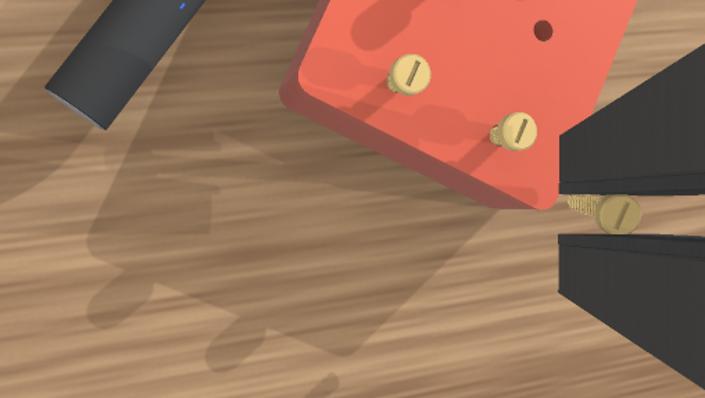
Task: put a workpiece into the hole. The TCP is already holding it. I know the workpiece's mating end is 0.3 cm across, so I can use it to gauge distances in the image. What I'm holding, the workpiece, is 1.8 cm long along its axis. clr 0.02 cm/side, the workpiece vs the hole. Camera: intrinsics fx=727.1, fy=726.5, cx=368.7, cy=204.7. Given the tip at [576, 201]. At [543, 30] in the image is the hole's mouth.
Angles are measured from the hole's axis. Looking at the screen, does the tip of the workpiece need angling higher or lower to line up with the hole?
Lower
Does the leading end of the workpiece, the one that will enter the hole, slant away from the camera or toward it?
away
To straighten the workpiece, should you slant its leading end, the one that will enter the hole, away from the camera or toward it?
toward
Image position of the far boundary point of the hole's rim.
[552, 28]
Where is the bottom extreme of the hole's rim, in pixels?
[545, 41]
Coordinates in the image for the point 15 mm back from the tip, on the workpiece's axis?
[612, 212]
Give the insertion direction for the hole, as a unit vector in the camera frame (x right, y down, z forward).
[-0.28, 0.00, 0.96]
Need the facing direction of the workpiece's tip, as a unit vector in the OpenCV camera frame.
[-0.05, -0.11, 0.99]
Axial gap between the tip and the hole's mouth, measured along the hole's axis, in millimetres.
3 mm
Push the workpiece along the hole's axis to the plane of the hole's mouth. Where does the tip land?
[564, 201]
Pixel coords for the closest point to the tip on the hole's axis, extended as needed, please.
[554, 25]
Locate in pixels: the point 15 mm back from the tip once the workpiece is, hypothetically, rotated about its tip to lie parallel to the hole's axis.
[636, 200]
